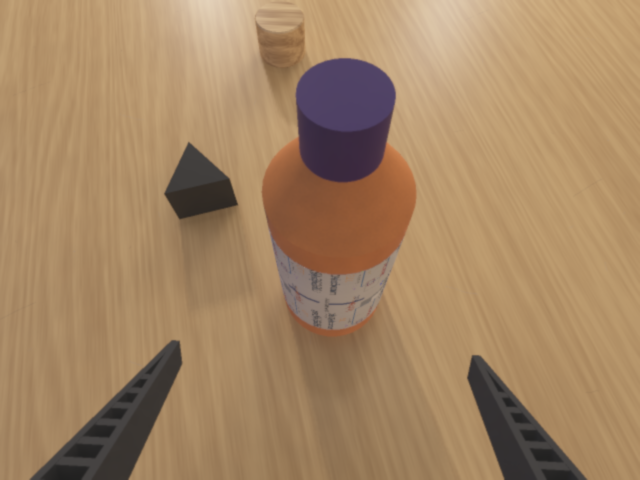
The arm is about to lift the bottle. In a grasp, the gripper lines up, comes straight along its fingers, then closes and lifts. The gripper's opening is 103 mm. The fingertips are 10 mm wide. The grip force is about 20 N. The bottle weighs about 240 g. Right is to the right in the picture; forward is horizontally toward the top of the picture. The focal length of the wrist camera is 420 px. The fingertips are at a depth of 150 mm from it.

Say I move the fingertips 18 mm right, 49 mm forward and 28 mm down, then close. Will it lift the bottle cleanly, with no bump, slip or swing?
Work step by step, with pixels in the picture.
Open fingertips: [251, 260] and [471, 270]
Their height above the table: 60 mm
Way in: clear.
The fingers overlap it by 29 mm from their tips.
Width at the pads: 55 mm
Once gripped, the pads press on it about 15° from head-on.
Weight: about 240 g
Center of mass: [335, 240]
The pads can hold that.
Answer: Yes.
